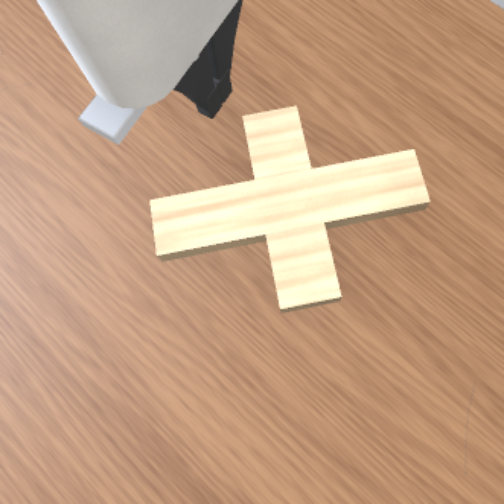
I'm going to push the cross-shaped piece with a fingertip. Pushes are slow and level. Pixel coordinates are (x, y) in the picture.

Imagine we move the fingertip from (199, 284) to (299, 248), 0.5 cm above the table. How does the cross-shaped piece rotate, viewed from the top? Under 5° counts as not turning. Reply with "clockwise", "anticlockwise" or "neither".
anticlockwise
